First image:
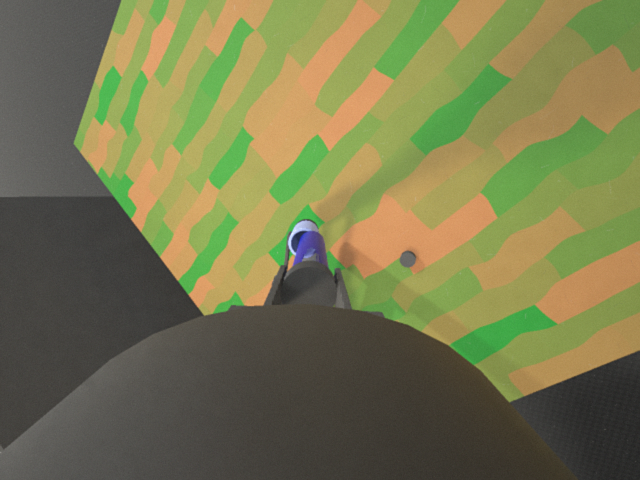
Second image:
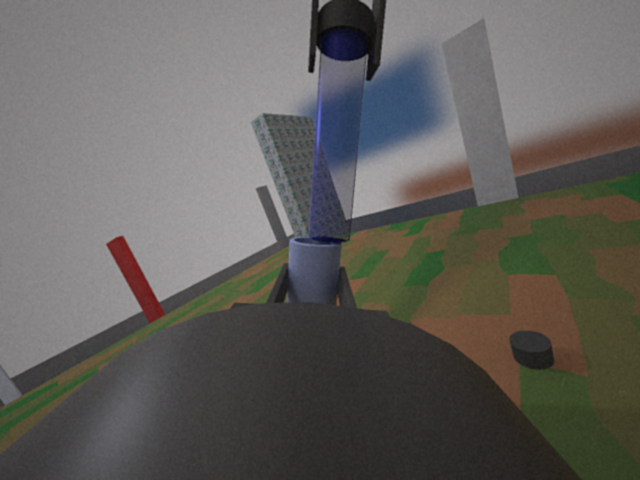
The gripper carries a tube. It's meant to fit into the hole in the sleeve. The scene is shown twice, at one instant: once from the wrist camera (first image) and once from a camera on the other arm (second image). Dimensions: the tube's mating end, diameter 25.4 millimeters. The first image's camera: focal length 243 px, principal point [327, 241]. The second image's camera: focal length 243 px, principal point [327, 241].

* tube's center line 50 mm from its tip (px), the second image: [335, 154]
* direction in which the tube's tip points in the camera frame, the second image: [-0.07, 0.98, 0.16]
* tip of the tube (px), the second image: [329, 239]
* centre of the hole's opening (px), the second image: [316, 240]
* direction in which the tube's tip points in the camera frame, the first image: [-0.05, -0.23, 0.97]

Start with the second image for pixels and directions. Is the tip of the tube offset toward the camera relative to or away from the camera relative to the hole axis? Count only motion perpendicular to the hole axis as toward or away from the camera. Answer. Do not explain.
away

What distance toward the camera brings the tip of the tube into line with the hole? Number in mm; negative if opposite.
2.1
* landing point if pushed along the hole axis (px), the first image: [312, 242]
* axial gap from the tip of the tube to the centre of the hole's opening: 1.1 mm
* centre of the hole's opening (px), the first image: [304, 243]
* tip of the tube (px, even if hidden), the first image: [312, 242]
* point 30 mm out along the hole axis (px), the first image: [302, 251]
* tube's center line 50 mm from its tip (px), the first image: [311, 257]
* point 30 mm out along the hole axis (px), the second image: [319, 190]
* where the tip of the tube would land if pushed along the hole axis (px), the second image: [329, 241]
